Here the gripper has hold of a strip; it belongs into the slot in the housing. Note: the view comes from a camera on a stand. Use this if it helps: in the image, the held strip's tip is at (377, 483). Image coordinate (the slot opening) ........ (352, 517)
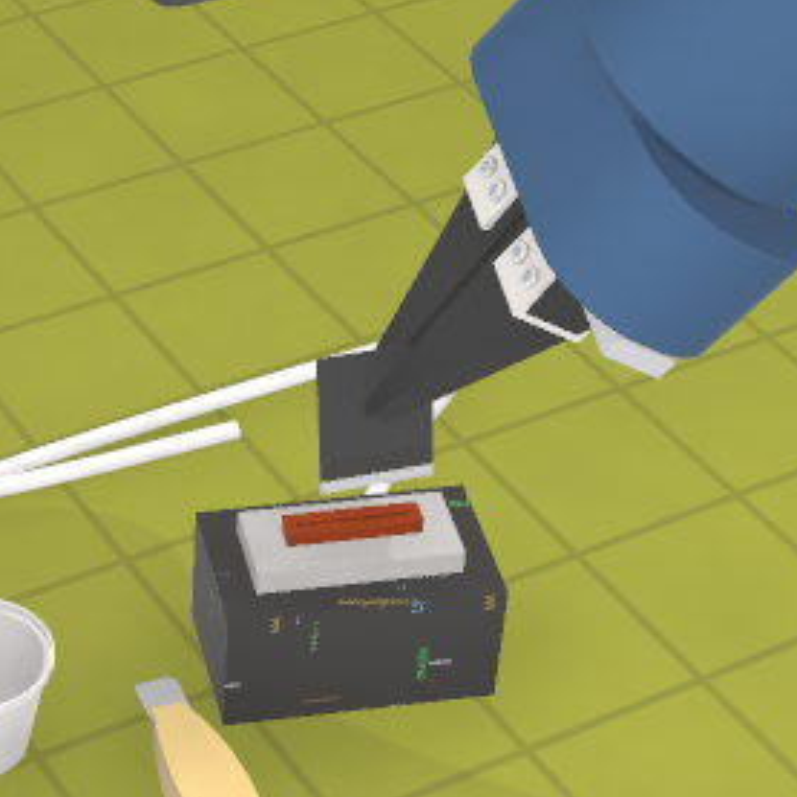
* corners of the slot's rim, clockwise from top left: (295, 522), (408, 510), (409, 513), (297, 525)
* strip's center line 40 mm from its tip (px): (375, 364)
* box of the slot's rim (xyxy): [295, 510, 409, 525]
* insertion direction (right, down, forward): [0.00, 0.77, 0.63]
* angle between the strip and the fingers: 40°
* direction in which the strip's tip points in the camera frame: [0.08, 0.72, 0.69]
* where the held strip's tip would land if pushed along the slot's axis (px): (373, 521)
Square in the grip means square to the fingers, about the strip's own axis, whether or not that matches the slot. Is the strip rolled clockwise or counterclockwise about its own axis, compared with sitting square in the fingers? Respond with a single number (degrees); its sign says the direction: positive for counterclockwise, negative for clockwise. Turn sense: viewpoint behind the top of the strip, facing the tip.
0
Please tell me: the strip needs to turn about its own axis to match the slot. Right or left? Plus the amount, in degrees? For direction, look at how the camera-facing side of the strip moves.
0°
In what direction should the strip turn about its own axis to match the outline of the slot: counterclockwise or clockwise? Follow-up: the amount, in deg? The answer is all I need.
0°
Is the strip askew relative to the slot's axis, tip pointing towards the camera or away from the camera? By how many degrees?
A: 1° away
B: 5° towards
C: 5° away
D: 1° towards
C
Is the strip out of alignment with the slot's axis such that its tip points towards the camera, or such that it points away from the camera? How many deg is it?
away, 5°
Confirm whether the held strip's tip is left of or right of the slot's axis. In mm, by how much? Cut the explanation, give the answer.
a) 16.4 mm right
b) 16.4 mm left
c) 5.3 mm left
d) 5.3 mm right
d
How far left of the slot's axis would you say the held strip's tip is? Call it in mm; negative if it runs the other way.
-5.3
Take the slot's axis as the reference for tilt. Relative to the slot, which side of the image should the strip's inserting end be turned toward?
Left
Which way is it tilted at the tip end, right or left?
right
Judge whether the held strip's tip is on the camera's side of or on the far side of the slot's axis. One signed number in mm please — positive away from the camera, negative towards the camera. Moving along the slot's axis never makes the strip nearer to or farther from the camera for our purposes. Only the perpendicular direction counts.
-0.6
